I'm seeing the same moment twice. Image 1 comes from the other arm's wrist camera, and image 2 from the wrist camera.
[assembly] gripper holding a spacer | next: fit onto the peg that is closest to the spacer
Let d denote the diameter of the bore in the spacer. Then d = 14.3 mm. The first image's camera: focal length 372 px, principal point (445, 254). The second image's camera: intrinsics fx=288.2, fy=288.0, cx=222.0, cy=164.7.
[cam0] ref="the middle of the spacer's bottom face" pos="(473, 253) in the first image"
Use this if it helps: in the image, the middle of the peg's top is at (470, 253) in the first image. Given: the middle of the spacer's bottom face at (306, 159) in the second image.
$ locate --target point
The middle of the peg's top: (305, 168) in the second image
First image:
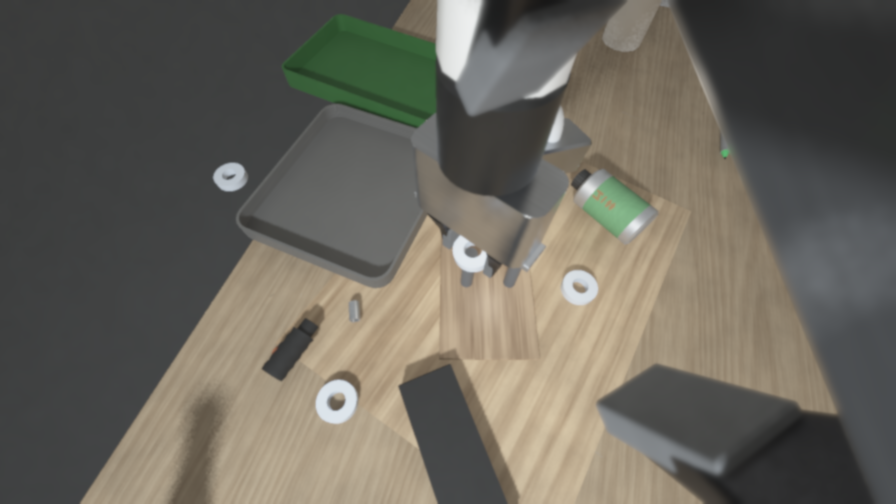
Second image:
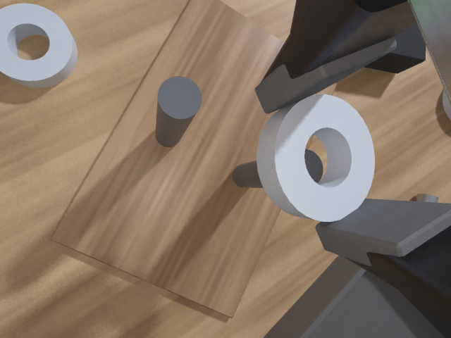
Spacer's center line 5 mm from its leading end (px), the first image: (473, 250)
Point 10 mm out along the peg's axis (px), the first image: (471, 247)
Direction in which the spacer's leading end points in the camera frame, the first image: [0.14, 0.41, 0.90]
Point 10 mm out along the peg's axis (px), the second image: (326, 166)
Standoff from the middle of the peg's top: 2.7 mm
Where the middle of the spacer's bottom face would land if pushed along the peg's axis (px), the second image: (301, 160)
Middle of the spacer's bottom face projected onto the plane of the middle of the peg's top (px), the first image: (473, 255)
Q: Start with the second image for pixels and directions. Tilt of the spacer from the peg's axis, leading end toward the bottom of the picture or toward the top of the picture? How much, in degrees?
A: Up, 2.4°
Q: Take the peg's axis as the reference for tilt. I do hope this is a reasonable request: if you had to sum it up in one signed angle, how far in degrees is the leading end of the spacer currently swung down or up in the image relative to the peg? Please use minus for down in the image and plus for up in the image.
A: +2.4°
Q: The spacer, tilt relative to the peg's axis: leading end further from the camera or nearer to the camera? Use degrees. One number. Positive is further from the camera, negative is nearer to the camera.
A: -8.7
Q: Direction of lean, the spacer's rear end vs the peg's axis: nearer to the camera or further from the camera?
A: Further
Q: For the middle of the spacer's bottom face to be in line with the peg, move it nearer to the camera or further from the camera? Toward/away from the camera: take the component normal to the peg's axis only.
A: Further
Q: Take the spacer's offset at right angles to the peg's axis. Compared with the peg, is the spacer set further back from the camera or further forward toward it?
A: Further forward
